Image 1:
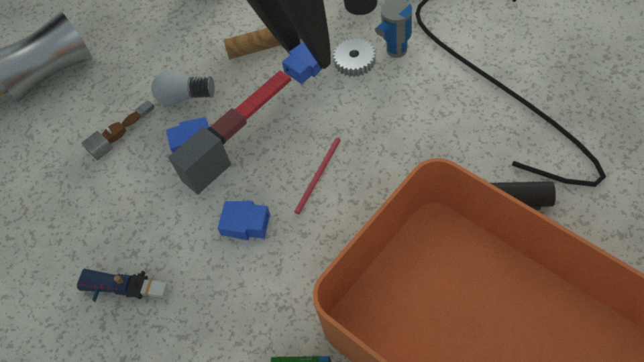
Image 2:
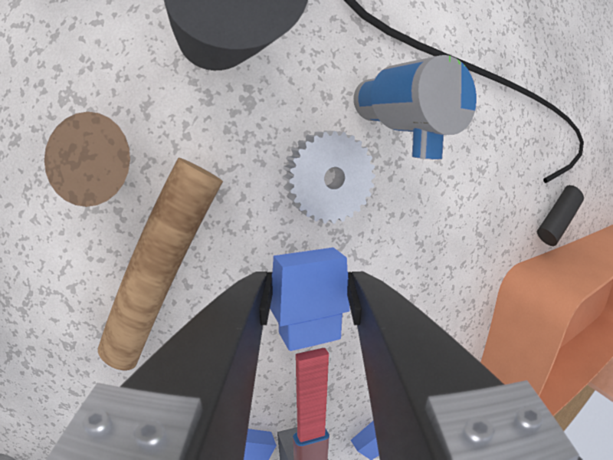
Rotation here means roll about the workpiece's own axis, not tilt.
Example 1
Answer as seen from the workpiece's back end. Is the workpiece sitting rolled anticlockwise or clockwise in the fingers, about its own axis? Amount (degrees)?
21° anticlockwise
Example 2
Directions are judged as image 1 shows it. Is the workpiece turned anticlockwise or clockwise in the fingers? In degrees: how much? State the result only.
21° clockwise
